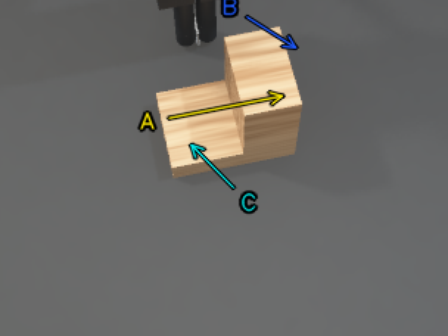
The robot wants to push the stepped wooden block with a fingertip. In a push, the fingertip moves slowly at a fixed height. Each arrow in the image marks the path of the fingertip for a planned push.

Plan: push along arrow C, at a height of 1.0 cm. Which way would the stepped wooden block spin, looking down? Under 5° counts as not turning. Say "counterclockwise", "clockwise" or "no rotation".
clockwise
